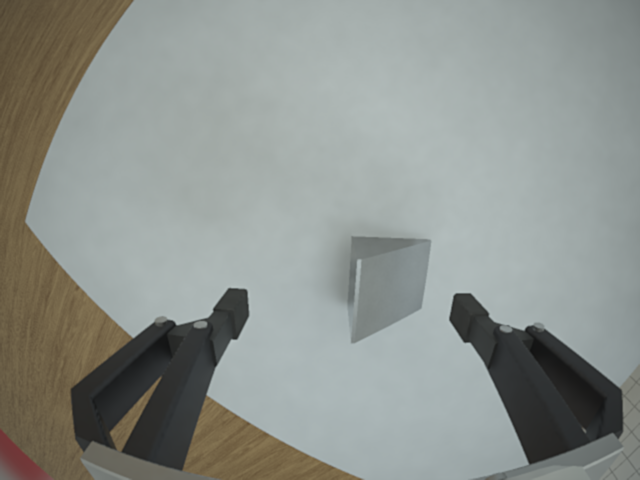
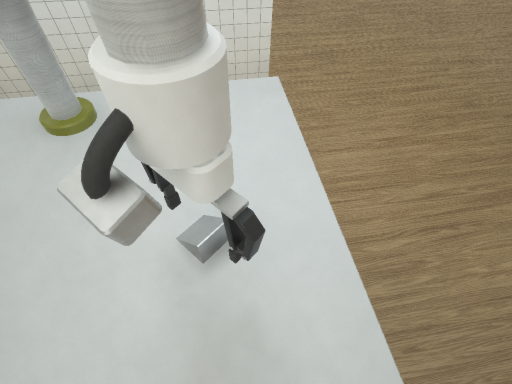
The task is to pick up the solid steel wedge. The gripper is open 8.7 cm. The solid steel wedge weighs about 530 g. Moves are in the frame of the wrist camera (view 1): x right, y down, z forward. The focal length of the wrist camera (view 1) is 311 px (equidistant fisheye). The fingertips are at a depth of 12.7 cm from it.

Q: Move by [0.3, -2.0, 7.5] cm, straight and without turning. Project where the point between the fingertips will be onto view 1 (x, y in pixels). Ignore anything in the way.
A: [345, 252]

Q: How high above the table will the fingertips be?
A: 0.0 cm

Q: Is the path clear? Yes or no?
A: No

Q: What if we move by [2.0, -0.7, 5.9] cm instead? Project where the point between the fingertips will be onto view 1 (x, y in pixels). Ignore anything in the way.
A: [375, 274]

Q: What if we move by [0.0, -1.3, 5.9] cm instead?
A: [341, 265]

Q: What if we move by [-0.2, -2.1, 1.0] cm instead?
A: [345, 255]

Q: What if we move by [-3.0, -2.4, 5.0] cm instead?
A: [290, 247]

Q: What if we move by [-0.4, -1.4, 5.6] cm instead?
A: [336, 264]

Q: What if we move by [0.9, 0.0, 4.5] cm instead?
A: [359, 290]

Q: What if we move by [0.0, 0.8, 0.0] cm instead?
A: [351, 326]

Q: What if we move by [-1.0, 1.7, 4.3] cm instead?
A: [326, 321]
